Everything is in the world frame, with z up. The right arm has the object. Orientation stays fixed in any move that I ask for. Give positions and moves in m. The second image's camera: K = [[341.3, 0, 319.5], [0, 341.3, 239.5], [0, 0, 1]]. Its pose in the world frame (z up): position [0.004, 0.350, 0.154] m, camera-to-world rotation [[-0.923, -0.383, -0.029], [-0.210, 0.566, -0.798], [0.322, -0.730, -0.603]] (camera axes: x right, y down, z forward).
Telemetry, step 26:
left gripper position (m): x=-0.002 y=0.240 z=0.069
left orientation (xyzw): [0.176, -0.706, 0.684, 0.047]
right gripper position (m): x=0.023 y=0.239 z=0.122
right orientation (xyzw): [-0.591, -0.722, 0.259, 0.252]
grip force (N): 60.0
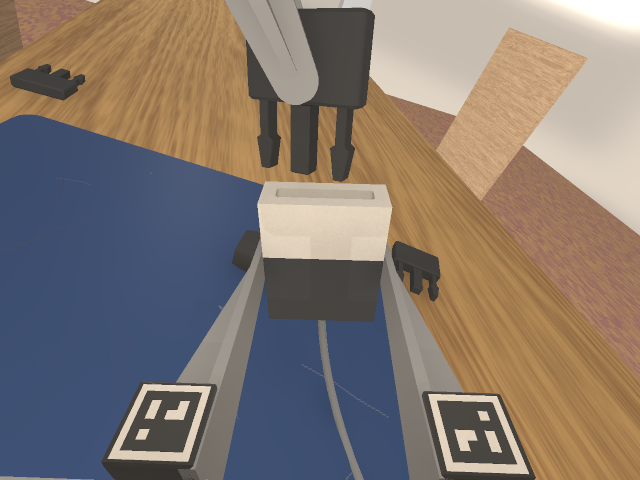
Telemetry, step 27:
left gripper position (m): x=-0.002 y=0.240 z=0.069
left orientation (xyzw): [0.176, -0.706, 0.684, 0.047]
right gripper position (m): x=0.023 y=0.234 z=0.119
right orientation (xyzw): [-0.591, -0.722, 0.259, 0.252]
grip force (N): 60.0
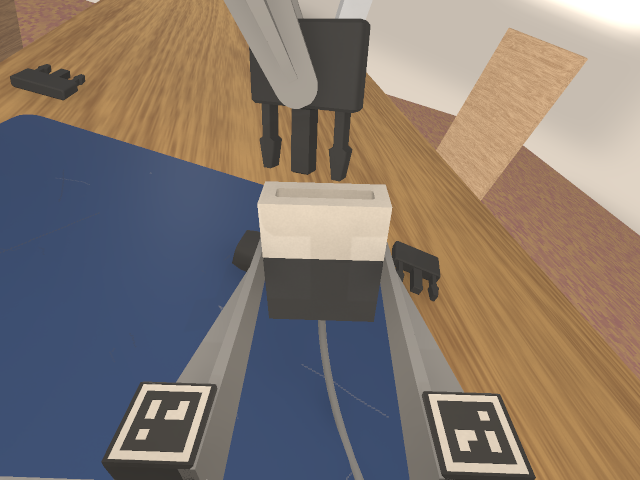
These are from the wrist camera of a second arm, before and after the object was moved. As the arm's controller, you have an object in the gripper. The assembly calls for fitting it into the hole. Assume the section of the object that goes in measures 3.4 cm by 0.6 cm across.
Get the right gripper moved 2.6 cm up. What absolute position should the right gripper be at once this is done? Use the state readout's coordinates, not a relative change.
x=0.023 y=0.234 z=0.145
